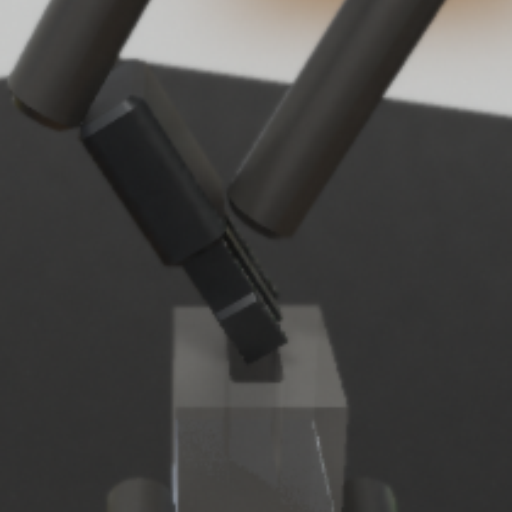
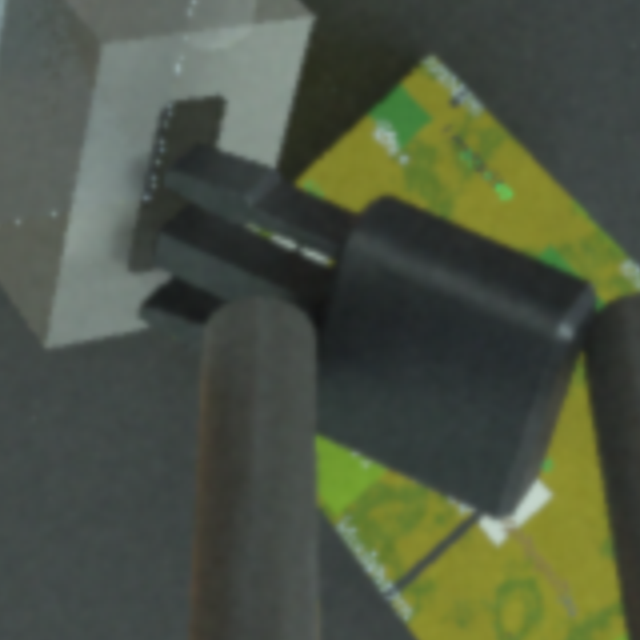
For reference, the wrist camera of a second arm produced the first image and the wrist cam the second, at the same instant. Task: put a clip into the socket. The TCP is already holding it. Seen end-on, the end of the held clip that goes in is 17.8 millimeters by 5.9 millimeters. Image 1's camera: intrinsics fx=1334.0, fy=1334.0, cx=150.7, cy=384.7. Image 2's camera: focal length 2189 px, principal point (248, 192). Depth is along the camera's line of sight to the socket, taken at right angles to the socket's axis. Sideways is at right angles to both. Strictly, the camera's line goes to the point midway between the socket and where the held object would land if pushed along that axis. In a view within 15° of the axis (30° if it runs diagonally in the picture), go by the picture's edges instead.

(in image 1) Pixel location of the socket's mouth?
(253, 352)
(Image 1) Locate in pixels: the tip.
(263, 327)
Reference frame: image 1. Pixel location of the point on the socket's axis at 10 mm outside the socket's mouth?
(255, 279)
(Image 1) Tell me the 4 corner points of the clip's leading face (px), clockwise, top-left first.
(240, 313), (278, 292), (288, 342), (247, 365)
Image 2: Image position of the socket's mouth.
(176, 186)
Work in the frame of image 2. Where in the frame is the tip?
(168, 231)
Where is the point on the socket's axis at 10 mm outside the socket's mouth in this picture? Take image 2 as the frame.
(232, 255)
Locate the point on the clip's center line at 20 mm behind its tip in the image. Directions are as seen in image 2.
(373, 325)
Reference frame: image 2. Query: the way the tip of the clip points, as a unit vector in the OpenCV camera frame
[-0.87, -0.39, 0.30]
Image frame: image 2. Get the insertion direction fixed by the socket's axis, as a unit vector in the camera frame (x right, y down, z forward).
[-0.49, -0.58, 0.65]
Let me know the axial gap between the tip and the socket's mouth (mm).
2
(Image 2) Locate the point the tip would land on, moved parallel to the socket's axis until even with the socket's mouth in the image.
(156, 216)
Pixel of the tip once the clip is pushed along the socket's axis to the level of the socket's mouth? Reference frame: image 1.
(263, 343)
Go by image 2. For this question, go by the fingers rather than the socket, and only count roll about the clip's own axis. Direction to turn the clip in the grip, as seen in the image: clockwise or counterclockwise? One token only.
counterclockwise
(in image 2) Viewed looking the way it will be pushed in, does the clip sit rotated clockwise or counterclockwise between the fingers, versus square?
clockwise
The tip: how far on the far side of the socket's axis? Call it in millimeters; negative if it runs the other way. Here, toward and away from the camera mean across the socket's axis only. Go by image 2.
1
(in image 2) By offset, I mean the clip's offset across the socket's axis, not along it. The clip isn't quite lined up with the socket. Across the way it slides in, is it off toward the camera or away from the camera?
away
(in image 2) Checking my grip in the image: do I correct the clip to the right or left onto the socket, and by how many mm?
Right, 3 mm
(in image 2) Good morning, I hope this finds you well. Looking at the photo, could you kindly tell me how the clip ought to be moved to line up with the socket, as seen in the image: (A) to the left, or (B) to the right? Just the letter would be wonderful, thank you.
B
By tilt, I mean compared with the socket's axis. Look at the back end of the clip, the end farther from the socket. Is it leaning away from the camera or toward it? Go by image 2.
Away
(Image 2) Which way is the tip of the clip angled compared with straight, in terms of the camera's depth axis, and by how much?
Toward the camera, 20°
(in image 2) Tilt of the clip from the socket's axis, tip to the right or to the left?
Left
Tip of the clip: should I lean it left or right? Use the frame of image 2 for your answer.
Right.
